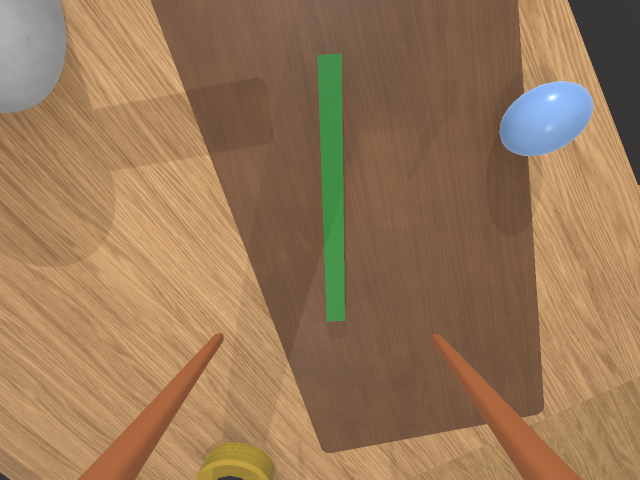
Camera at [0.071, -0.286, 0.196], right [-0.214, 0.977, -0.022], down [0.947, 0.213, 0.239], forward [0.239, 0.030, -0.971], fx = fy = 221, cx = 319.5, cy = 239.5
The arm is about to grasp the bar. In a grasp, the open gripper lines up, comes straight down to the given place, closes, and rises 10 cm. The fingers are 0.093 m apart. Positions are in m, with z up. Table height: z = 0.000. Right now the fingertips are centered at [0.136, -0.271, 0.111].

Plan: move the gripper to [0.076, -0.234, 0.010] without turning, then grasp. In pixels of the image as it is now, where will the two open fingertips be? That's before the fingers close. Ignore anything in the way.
[329, 205] and [441, 204]

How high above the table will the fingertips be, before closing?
0.010 m

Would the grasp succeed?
No
